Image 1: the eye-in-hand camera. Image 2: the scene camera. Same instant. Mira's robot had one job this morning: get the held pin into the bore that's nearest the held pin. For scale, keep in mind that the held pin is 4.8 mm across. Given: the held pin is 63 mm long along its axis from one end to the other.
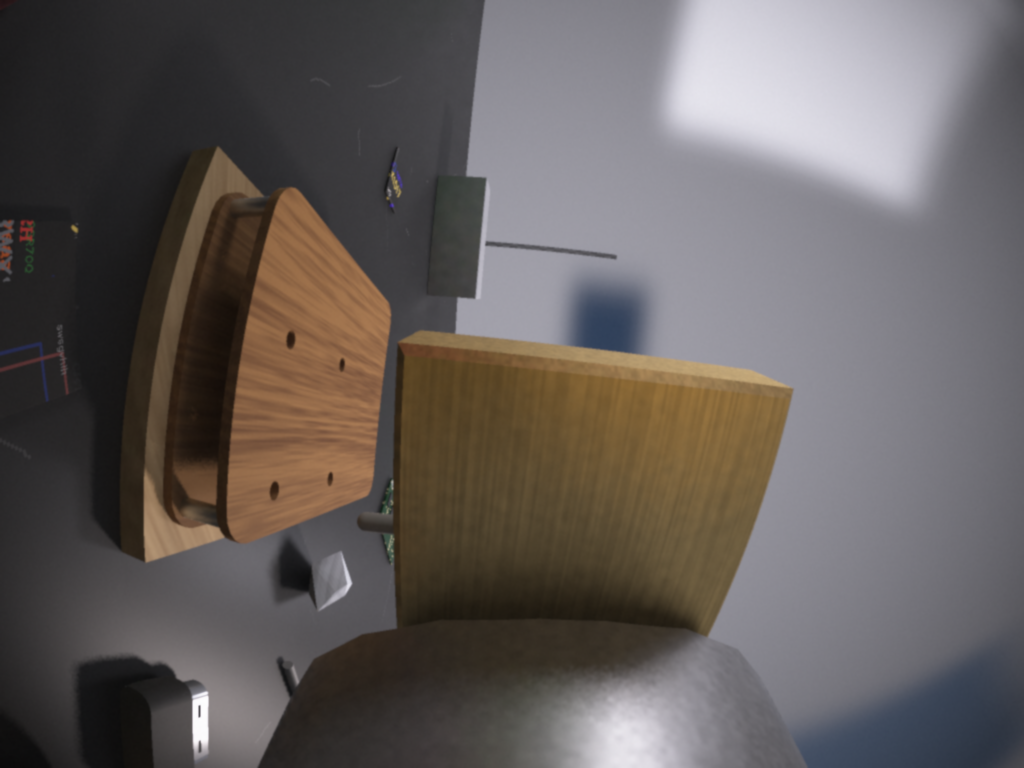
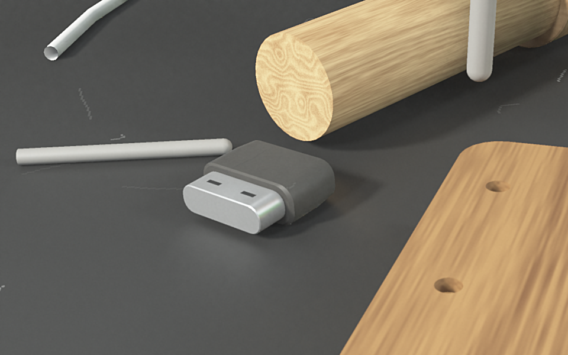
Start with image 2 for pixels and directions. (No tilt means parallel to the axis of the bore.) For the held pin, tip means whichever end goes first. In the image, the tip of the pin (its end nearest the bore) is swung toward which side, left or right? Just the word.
left

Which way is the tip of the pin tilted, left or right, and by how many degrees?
Left, 3 degrees

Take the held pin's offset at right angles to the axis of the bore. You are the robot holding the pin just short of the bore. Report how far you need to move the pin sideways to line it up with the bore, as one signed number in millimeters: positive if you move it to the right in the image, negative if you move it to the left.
+4.0 mm

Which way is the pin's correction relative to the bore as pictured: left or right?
Right

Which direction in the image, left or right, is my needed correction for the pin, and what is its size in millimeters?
Right, 4.0 mm
